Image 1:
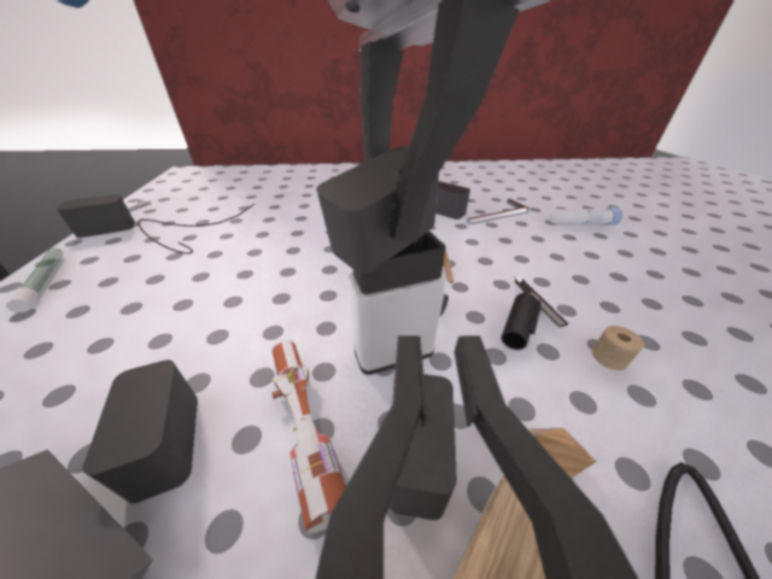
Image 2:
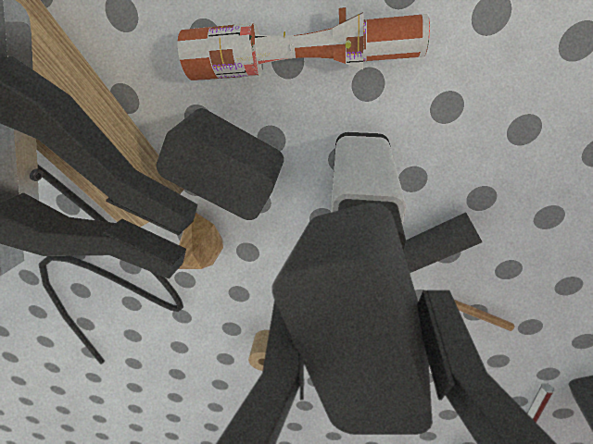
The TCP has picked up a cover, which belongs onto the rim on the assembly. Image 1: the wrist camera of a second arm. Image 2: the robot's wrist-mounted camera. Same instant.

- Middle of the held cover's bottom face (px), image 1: (384, 236)
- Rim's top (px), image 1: (398, 245)
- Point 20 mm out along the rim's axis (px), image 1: (400, 205)
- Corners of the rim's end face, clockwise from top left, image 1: (349, 243), (429, 229), (448, 248), (361, 264)
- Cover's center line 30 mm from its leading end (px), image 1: (380, 174)
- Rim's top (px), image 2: (363, 286)
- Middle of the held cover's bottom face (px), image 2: (367, 282)
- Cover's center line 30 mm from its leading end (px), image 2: (354, 358)
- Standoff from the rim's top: 6.0 mm
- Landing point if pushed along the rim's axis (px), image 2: (367, 269)
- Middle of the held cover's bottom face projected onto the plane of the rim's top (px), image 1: (384, 247)

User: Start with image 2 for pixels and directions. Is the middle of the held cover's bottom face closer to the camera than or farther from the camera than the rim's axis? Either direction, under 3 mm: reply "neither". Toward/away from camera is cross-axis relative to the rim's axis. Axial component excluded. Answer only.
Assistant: Closer

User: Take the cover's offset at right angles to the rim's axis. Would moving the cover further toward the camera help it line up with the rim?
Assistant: No

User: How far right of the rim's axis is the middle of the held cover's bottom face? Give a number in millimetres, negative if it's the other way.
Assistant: +1.2

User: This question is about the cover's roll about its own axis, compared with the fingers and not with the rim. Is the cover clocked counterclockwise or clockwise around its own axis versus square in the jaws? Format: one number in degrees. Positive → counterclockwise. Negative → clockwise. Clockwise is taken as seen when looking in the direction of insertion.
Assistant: +21

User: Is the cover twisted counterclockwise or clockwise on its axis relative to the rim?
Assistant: Counterclockwise

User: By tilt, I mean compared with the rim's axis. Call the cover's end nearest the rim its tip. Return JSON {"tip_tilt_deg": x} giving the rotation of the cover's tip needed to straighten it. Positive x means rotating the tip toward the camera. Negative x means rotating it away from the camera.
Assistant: {"tip_tilt_deg": 9}

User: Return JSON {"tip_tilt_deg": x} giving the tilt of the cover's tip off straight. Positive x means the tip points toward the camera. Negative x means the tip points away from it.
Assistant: {"tip_tilt_deg": -9}

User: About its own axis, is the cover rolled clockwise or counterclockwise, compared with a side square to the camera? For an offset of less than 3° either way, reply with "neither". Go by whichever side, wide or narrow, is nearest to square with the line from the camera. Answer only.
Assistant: Counterclockwise

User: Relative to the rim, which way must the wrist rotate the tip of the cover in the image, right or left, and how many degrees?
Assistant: Left, 8 degrees

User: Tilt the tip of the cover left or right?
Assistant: Left
